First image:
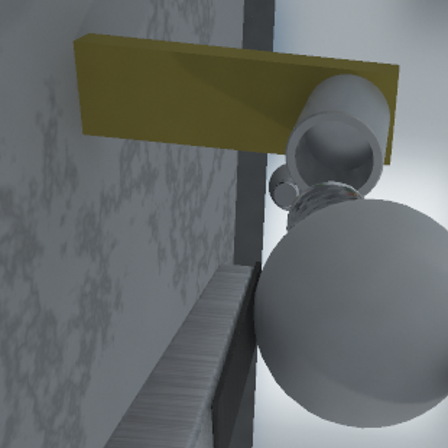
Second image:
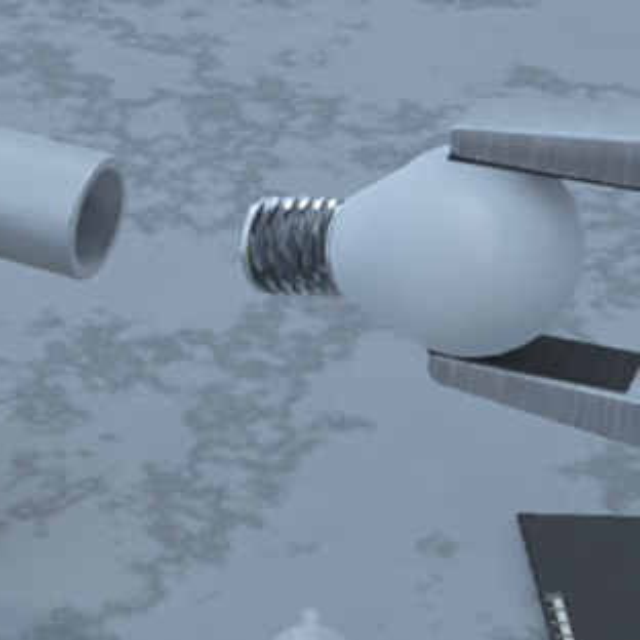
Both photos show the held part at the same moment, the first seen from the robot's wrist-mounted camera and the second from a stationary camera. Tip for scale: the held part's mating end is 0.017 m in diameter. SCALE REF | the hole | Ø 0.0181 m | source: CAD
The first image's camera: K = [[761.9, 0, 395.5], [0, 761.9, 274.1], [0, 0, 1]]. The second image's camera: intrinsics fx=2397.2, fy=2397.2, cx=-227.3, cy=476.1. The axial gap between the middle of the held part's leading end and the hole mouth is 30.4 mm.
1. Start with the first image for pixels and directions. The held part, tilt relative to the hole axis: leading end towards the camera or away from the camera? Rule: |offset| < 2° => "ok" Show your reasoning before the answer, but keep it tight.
Leading end at x=328, y=220
50 mm back along its center line: x=387, y=355
If it were straight, that would be at x=288, y=370
The difference has a component of 32.9 px towards the camera
At about 6.03 px/mm, that's 32.9 / 6.03 = 5.5 mm
Its tail end leans asin(5.5 / 50) = 6° that way, so its leading end points away from the camera
=> away
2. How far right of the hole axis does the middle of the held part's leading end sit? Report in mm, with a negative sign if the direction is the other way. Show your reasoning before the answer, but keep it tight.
Leading end at x=328, y=220, hole at x=334, y=159
Gap along the axis ≈ 30.4 mm
Pushed straight in, it lands at x=343, y=166
Its miss has a component of 10.8 px right
Scale that way ≈ 4.39 px/mm
Offset = 10.8 / 4.39 = 2.5 mm
=> 2.5
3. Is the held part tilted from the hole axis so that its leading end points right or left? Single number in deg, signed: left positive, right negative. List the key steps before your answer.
Leading end at x=328, y=220
50 mm back along its center line: x=387, y=355
If it were straight, that would be at x=288, y=370
The difference has a component of 90.6 px right
At about 7.29 px/mm, that's 90.6 / 7.29 = 12.4 mm
Its tail end leans asin(12.4 / 50) = 14° that way, so its leading end points left
=> 14
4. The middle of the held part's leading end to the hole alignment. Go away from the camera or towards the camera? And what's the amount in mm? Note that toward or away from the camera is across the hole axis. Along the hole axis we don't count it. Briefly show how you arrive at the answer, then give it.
The first image: leading end at x=328, y=220, hole at x=334, y=159
The second image: leading end at x=263, y=245, hole at x=99, y=218
Let g be the gap along the axis, d the offset away from the first image's camera, and s the offset to the right in the first image
s ≈ 2.5 mm
In the first image it looks 11.5 mm out along the axis: 0.35 g + 0.94 d - 0.02 s = 11.5
In the second image it looks 28.0 mm out along the axis: 0.92 g + 0.37 d - 0.12 s = 28.0
Solving: g = 30.4 mm, d = 1.0 mm
=> towards, 1.0 mm
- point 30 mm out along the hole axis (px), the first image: x=318, y=212
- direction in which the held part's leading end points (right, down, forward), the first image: [-0.24, -0.43, 0.87]
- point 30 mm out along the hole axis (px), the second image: x=256, y=259
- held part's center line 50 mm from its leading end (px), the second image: x=547, y=251
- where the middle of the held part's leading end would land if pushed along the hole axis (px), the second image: x=103, y=203
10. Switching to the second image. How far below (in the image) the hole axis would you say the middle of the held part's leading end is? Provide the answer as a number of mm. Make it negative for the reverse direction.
-2.6
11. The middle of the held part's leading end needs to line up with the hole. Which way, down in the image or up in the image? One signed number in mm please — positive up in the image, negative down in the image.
-2.6
